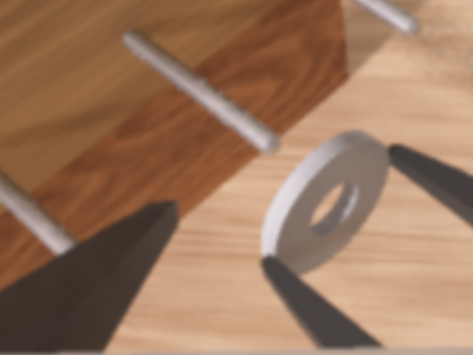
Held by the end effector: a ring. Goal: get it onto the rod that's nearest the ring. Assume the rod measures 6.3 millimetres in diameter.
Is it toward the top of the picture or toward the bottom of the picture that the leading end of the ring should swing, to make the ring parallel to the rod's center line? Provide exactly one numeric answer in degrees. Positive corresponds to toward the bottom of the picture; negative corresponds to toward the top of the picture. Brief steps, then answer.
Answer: Leading end at (320, 199)
10 mm back along its center line: (348, 221)
If it were straight, that would be at (348, 221)
The difference has a component of 0.0 px toward the bottom of the picture
At about 3.94 px/mm, that's 0.0 / 3.94 = 0.0 mm
Its rear end leans asin(0.0 / 10) = 0° that way
So: 0
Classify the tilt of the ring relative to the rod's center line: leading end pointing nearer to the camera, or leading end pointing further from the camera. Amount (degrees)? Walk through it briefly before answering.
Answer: Leading end at (320, 199)
10 mm back along its center line: (348, 221)
If it were straight, that would be at (348, 221)
The difference has a component of 0.0 px nearer to the camera
At about 1.61 px/mm, that's 0.0 / 1.61 = 0.0 mm
Its rear end leans asin(0.0 / 10) = 0° that way
So: 0°
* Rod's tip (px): (276, 148)
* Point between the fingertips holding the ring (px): (328, 204)
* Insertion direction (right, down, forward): [-0.74, -0.58, 0.35]
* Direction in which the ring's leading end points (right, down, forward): [-0.74, -0.58, 0.35]
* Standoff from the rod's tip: 20.5 mm
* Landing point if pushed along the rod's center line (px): (265, 156)
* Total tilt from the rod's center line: 0°
